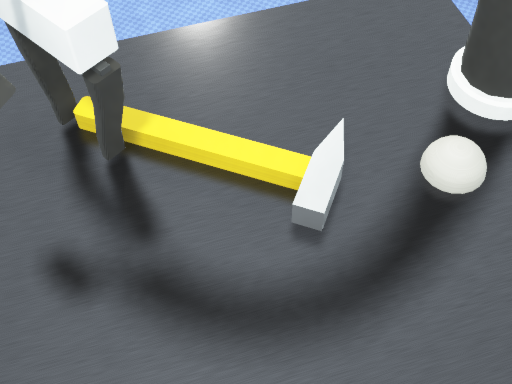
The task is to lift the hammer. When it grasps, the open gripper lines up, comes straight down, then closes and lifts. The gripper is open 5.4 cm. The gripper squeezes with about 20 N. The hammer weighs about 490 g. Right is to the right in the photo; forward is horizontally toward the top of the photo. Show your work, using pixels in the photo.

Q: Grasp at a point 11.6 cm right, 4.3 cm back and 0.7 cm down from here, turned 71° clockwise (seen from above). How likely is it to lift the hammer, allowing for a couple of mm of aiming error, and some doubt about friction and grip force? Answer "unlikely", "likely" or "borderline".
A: Open fingertips: (205, 199) and (231, 153)
Their height above the table: -0.1 cm
Way in: a finger hits the hammer at (220, 134).
Answer: unlikely
